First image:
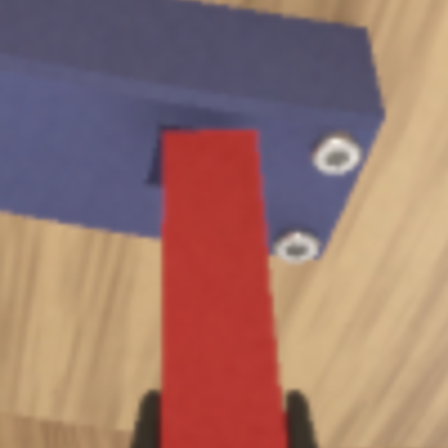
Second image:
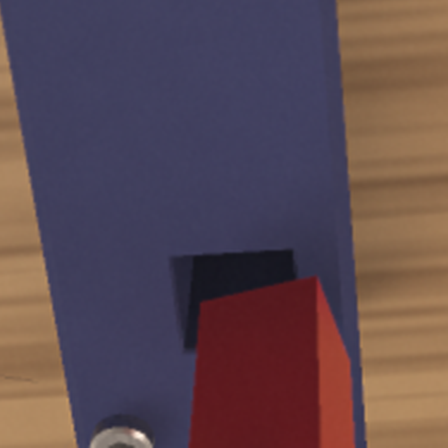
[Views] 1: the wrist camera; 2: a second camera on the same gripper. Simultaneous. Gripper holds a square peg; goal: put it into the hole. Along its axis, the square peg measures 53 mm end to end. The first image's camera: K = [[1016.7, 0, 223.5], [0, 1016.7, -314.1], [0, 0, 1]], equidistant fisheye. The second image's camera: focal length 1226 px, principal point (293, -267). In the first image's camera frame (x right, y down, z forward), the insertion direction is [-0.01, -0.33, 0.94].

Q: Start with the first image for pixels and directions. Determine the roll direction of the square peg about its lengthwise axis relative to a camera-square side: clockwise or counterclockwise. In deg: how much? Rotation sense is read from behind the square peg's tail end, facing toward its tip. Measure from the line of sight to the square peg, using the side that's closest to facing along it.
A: Clockwise, 1°
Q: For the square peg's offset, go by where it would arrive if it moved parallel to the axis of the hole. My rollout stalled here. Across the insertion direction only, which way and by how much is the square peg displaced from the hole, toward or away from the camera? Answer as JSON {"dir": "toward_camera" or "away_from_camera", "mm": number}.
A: {"dir": "toward_camera", "mm": 3.6}
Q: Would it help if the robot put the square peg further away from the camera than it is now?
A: Yes
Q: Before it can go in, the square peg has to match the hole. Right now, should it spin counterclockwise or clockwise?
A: clockwise
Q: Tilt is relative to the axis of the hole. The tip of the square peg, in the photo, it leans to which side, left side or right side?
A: left
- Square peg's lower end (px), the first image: (210, 161)
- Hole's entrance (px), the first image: (198, 163)
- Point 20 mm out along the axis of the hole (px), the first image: (196, 279)
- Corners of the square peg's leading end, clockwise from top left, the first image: (163, 131), (256, 129), (254, 189), (166, 191)
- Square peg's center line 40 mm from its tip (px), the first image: (222, 430)
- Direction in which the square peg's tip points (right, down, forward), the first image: [-0.04, -0.34, 0.94]
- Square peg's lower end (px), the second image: (276, 332)
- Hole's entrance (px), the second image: (237, 302)
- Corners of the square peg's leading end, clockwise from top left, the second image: (200, 302), (316, 275), (350, 361), (237, 387)
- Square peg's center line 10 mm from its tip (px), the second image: (275, 423)
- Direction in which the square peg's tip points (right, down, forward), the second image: [0.00, -0.37, 0.93]
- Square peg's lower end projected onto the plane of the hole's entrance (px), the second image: (276, 306)
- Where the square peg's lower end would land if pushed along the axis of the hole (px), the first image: (210, 144)
